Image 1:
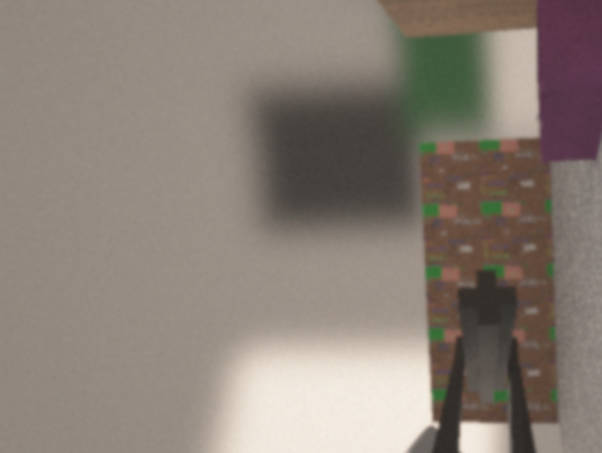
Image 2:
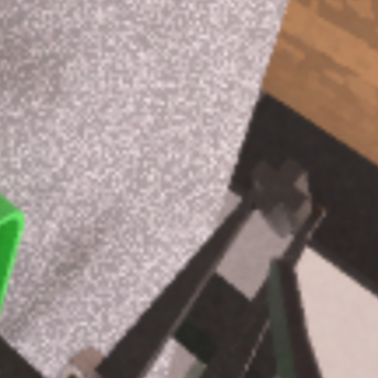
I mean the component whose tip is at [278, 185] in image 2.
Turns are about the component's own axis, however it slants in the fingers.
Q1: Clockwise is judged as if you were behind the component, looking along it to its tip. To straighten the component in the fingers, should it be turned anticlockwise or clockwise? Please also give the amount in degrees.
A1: Clockwise, 4°

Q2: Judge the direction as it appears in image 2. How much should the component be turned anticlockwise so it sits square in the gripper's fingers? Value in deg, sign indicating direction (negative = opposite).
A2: 4

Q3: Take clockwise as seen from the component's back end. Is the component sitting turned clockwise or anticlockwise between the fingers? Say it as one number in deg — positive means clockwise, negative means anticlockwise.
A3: -4

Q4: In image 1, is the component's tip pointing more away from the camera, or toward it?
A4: Away
